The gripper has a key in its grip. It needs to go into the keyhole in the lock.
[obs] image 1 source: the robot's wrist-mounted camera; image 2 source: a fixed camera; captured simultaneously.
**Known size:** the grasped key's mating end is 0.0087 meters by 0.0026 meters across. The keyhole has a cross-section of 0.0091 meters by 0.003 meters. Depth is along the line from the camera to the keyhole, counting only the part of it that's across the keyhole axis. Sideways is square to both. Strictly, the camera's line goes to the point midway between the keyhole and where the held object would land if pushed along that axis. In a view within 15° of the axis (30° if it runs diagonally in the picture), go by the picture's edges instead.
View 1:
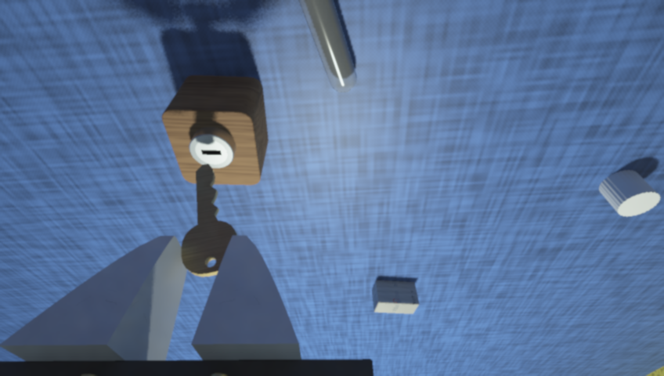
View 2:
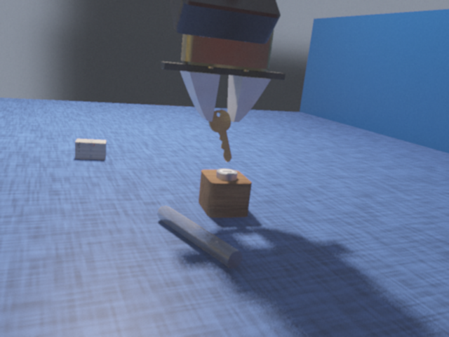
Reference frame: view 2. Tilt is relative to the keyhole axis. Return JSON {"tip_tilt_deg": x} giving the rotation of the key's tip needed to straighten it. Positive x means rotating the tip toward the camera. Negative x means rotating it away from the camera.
{"tip_tilt_deg": -10}

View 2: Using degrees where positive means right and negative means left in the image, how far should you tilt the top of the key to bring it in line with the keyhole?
18°

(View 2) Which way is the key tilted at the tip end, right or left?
Right
